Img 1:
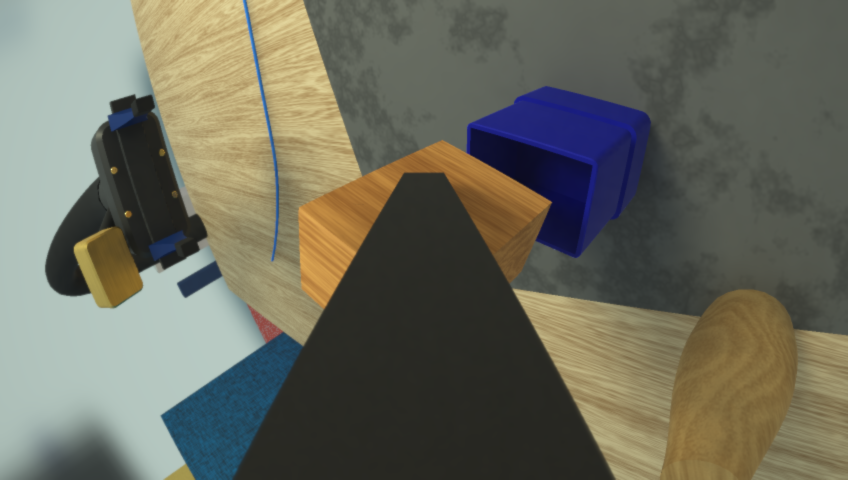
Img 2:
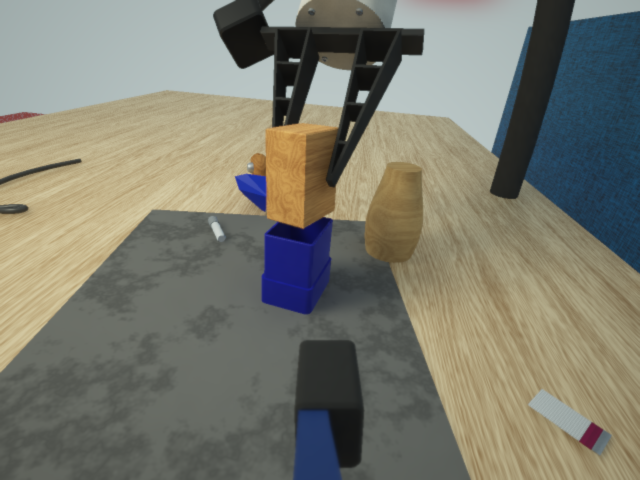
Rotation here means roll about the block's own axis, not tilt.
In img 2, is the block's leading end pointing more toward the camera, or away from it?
Away
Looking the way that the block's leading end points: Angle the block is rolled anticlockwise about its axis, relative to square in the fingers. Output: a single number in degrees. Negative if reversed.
-12.5
